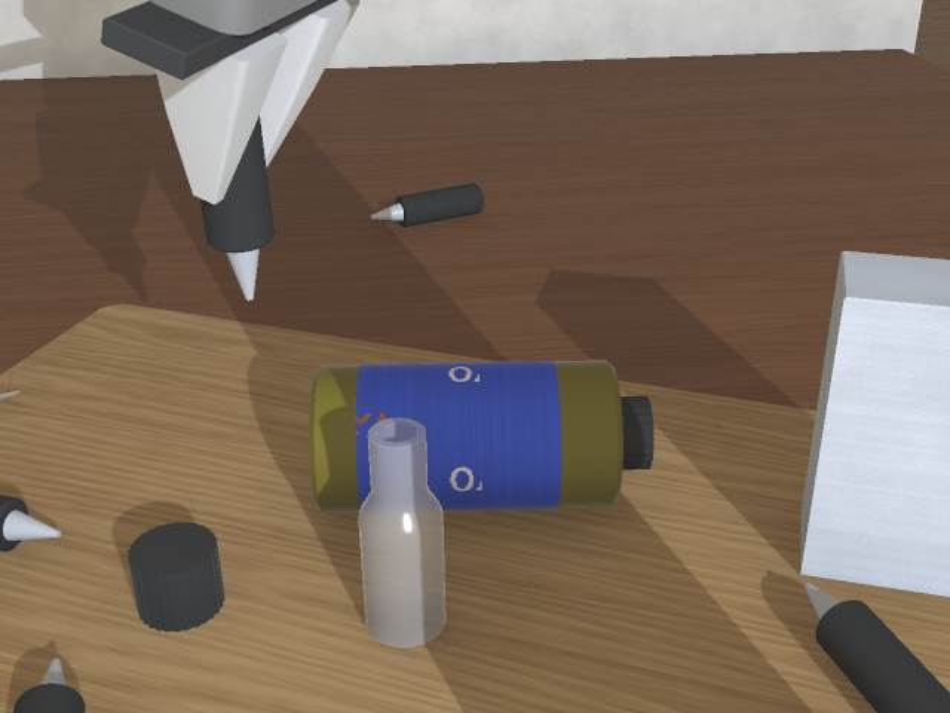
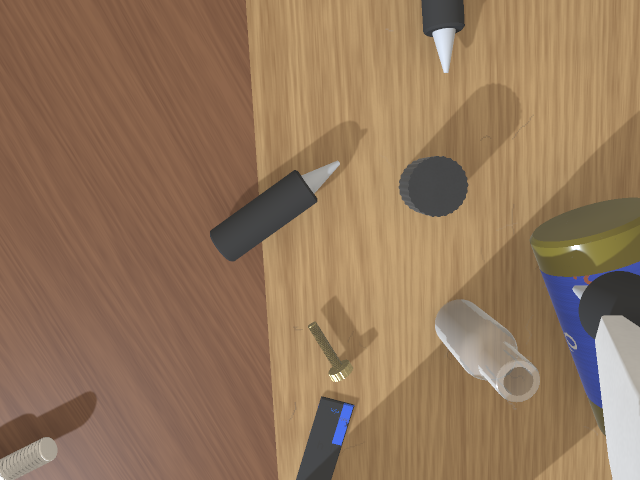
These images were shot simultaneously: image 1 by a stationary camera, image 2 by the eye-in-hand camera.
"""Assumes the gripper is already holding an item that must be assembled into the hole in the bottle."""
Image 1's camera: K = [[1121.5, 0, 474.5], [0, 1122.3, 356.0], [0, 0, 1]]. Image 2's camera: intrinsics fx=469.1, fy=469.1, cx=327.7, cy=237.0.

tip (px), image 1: [249, 298]
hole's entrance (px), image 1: [396, 431]
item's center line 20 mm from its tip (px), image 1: [240, 232]
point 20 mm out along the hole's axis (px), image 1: [393, 368]
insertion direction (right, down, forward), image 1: [0.01, 0.89, 0.46]
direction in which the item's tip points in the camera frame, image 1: [0.02, 0.86, 0.51]
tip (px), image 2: [576, 288]
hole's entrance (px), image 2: [518, 381]
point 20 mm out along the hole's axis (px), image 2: [546, 408]
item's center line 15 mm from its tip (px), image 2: [607, 303]
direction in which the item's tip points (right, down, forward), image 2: [0.01, -0.13, 0.99]
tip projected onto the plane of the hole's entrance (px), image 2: [520, 265]
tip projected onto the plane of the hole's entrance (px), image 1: [261, 406]
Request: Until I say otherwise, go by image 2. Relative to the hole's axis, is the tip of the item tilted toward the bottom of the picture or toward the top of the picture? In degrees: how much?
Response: 0°
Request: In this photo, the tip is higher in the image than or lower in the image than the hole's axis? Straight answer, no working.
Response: higher
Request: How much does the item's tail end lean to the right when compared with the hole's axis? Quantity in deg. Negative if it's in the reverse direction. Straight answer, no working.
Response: -3
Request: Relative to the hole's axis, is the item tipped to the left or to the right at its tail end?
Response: left
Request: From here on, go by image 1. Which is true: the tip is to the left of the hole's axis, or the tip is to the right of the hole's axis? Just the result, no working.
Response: left
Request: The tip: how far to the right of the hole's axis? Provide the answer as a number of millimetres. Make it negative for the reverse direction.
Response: -37
